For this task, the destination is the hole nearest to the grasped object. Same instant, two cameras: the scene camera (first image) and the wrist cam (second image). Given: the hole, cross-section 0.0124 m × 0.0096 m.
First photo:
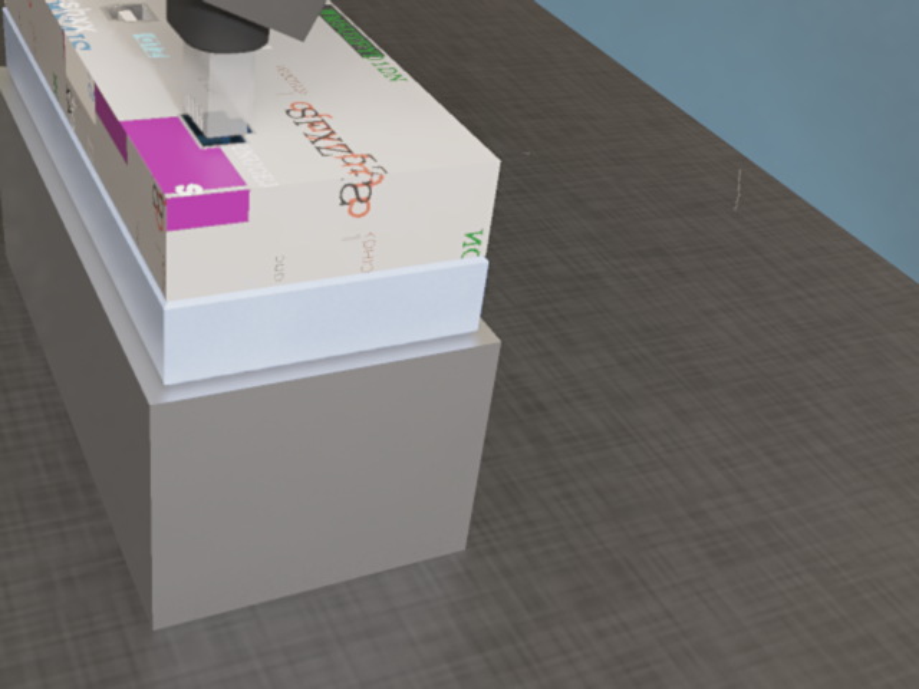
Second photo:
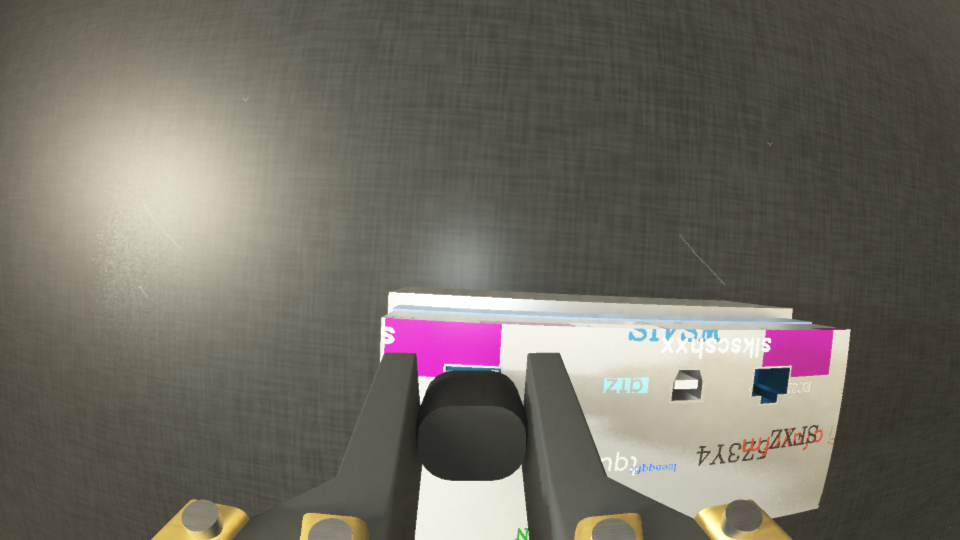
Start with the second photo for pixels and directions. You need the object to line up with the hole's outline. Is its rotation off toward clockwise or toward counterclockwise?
It's off toward counterclockwise.
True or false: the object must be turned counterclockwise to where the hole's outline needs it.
False
